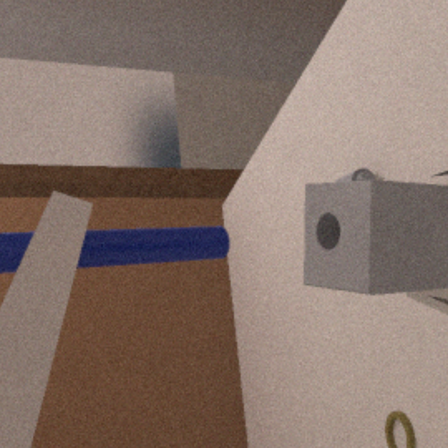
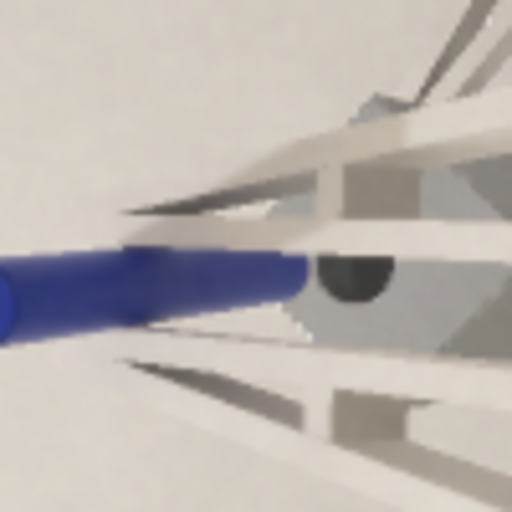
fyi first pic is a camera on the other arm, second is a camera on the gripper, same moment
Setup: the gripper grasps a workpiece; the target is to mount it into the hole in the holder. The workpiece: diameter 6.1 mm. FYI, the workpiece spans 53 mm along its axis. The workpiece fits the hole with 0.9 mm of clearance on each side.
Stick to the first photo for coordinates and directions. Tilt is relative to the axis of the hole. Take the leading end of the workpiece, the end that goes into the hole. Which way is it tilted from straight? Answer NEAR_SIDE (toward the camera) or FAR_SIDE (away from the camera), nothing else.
NEAR_SIDE
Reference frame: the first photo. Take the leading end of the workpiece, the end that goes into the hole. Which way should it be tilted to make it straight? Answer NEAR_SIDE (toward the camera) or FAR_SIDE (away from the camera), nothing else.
FAR_SIDE
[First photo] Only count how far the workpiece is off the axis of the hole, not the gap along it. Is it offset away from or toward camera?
Toward
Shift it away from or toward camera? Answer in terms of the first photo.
Away
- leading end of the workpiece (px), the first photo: (222, 242)
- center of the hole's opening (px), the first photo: (327, 231)
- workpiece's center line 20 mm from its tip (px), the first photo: (114, 247)
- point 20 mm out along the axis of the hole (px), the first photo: (247, 231)
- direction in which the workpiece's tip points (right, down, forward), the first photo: [0.80, -0.06, 0.60]
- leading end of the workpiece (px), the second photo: (277, 268)
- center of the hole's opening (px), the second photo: (353, 264)
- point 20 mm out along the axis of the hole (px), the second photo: (279, 261)
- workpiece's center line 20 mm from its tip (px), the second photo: (183, 280)
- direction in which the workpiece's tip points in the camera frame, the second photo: [0.58, -0.05, 0.81]
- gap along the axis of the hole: 26 mm
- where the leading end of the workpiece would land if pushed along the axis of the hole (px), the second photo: (374, 271)
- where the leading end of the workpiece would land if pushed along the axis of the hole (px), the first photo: (330, 241)
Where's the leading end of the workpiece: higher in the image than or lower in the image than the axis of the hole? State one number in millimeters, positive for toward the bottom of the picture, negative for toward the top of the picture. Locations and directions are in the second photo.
1
